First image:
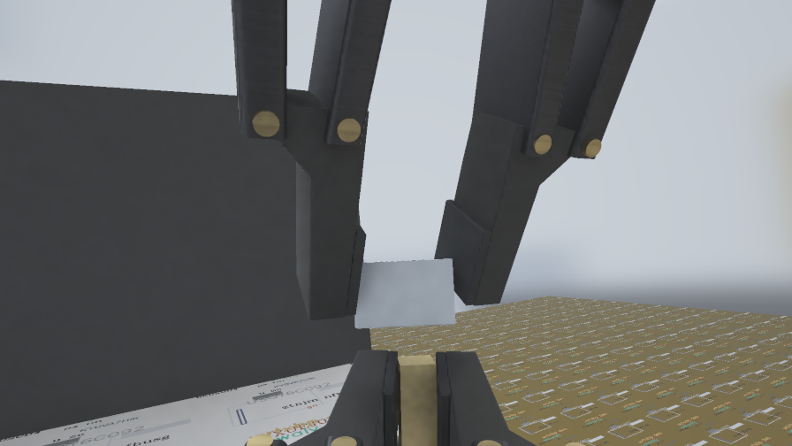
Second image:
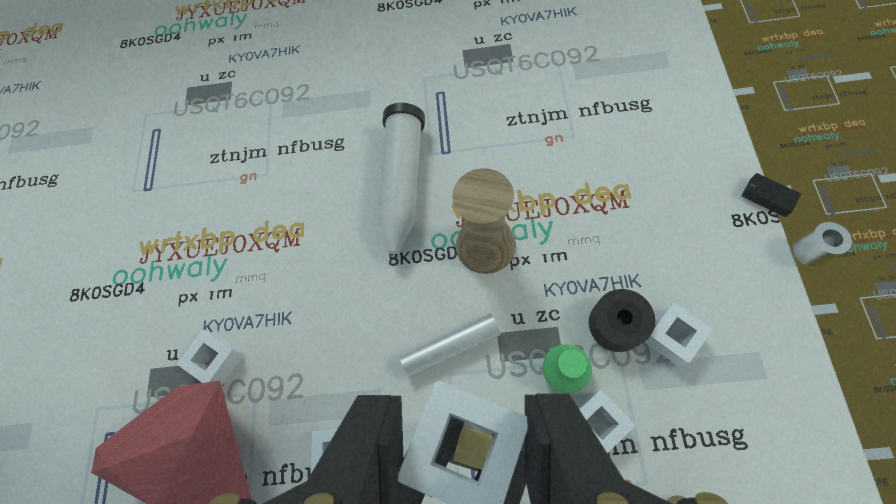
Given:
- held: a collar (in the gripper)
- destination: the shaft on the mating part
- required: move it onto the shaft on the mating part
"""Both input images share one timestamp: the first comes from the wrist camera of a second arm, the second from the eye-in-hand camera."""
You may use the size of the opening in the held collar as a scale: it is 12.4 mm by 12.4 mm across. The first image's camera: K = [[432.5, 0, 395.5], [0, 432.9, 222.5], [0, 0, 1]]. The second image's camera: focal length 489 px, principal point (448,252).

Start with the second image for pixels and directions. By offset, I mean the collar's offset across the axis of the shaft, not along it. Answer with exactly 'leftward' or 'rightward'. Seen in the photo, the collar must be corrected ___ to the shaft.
rightward
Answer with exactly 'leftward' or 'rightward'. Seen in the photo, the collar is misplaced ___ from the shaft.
leftward
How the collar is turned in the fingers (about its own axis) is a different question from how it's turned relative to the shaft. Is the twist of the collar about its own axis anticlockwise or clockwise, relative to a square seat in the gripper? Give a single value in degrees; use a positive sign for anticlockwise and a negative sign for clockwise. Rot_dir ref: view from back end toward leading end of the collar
-22.0
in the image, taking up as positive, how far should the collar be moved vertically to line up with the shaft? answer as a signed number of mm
-1 mm
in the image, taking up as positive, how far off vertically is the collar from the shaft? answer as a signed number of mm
+1 mm
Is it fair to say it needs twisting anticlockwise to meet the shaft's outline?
Yes
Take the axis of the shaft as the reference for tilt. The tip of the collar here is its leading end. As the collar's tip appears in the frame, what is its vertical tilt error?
Tip tilted down
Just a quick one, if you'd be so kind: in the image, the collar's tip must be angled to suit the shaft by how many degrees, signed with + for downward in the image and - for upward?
-2.1°
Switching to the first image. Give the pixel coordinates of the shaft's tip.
(415,360)
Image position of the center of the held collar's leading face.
(404,319)
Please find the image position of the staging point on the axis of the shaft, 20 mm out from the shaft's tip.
(413,285)
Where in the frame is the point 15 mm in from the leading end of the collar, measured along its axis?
(402,263)
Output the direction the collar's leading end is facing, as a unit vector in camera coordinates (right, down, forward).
[0.04, 1.00, -0.08]
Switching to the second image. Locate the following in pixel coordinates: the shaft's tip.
(473,448)
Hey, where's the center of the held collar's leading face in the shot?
(464,448)
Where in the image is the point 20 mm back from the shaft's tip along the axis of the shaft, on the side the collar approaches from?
(475,452)
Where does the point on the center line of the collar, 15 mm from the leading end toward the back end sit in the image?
(464,448)
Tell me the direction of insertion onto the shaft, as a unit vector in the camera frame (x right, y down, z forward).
[0.02, 0.33, 0.94]
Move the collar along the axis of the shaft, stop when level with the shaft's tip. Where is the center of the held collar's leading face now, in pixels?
(464,446)
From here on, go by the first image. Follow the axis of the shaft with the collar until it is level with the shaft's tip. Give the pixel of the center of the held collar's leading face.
(405,360)
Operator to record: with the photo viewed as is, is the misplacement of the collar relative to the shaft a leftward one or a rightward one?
Leftward
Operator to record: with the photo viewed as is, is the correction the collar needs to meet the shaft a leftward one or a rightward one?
Rightward
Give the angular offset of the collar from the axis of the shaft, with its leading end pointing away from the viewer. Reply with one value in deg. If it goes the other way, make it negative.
-1.8
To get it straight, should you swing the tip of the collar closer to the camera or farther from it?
farther
